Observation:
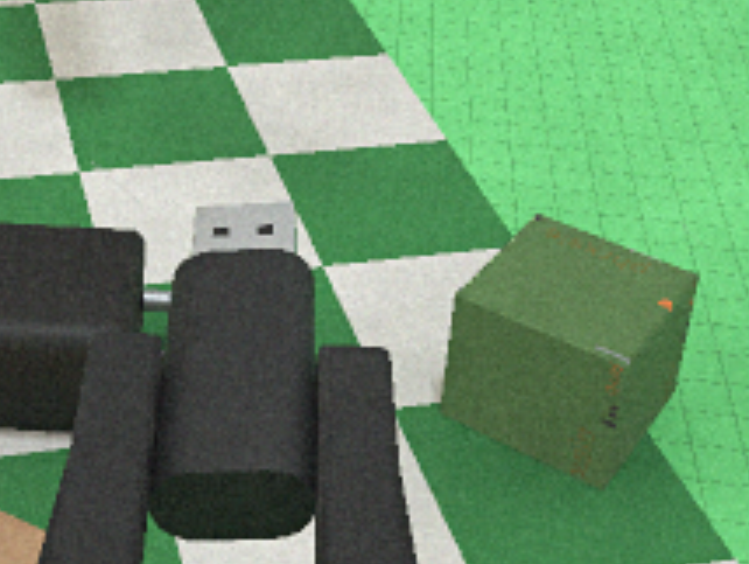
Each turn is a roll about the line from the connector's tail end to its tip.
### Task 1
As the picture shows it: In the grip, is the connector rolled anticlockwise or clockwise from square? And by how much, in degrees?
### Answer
8° anticlockwise
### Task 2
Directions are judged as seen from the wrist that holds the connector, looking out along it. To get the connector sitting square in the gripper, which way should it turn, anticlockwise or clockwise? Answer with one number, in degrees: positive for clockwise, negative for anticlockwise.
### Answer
8
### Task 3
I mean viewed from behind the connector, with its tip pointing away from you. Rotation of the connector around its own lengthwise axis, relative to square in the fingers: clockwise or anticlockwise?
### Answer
anticlockwise
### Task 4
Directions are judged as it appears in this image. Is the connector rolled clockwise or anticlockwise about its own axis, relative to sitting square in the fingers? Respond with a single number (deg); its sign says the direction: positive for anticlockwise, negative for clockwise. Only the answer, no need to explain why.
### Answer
8
